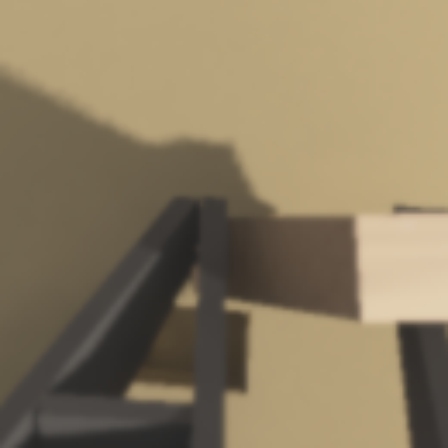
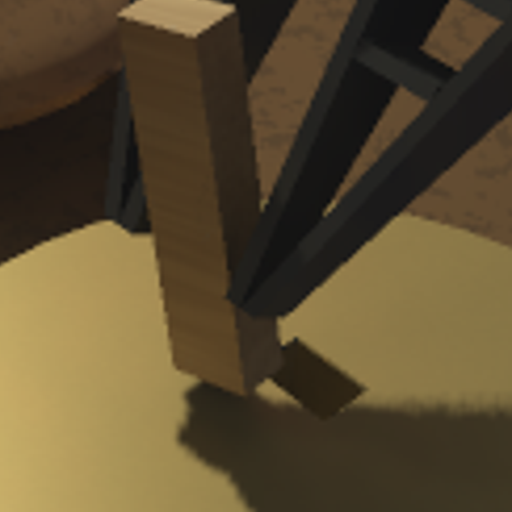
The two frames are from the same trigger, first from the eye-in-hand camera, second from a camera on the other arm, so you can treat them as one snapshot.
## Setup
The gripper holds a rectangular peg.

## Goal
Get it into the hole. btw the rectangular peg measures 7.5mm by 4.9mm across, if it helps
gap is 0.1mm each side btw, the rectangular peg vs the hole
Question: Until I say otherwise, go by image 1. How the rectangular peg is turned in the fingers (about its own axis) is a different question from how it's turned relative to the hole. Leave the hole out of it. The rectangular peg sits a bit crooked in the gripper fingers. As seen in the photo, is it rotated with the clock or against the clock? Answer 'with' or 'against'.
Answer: against
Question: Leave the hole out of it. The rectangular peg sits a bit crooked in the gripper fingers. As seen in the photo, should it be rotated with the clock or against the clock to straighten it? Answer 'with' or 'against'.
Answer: with
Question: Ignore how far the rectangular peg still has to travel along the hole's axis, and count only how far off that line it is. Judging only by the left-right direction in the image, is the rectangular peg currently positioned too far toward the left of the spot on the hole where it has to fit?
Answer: No
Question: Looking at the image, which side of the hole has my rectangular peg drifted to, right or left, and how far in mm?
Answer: Right, 4.1 mm
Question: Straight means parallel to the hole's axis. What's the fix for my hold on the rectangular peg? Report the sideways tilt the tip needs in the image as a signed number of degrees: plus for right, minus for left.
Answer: 15°
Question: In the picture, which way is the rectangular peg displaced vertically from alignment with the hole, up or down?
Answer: Up
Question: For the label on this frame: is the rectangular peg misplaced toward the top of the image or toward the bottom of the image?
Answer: Top
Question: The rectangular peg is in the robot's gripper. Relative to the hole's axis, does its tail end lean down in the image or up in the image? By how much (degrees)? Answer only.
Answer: Up, 1°
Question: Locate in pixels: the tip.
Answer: (247, 254)
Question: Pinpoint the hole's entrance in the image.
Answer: (187, 346)
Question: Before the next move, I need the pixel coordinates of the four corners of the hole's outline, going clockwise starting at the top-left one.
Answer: (131, 301), (248, 311), (244, 392), (126, 381)
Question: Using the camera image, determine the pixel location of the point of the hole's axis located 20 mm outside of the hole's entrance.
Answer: (178, 376)
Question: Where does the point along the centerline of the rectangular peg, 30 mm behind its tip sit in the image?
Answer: (413, 265)
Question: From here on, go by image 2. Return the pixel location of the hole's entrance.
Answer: (310, 378)
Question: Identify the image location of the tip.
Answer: (228, 367)
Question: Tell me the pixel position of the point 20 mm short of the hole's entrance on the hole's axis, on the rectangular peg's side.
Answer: (341, 197)
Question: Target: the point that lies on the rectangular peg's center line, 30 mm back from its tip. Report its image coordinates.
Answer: (181, 44)
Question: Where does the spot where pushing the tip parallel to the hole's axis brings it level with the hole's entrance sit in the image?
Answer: (225, 389)
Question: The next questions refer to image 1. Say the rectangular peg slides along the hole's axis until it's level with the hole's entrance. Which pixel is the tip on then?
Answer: (247, 253)
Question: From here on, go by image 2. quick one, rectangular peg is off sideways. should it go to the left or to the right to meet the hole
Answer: to the right
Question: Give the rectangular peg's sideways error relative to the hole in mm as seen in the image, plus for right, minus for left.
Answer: -6.7 mm
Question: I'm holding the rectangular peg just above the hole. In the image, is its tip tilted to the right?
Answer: Yes
